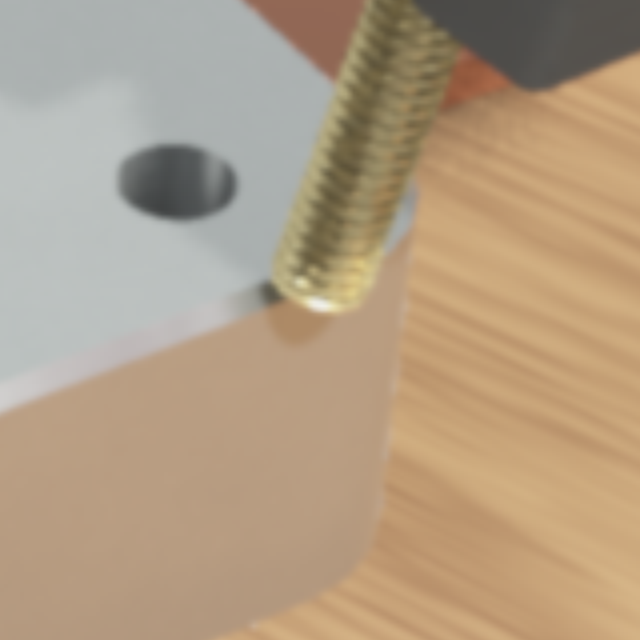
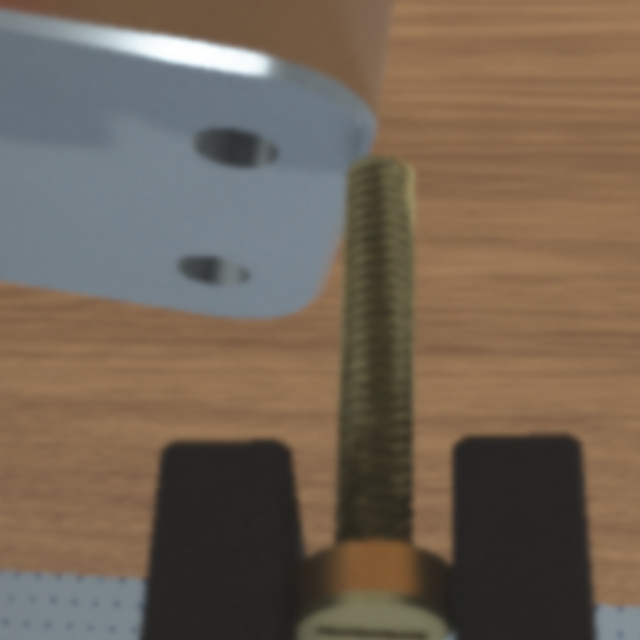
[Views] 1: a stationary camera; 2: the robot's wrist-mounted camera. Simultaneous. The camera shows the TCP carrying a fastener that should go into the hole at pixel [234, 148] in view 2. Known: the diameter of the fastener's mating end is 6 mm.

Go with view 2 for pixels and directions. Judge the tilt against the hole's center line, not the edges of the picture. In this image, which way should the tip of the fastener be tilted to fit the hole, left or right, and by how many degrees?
Right, 5 degrees
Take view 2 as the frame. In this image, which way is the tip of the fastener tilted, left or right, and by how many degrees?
Left, 5 degrees
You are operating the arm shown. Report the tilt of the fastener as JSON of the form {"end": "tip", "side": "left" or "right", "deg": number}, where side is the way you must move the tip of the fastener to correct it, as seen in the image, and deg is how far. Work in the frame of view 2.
{"end": "tip", "side": "right", "deg": 5}
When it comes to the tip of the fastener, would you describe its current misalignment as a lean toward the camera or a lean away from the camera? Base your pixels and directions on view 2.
Away
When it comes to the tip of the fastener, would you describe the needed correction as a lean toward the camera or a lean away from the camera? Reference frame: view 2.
Toward
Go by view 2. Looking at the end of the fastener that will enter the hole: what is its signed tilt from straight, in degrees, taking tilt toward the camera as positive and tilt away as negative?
-11°
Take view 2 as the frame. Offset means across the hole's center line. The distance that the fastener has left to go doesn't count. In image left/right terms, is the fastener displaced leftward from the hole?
No
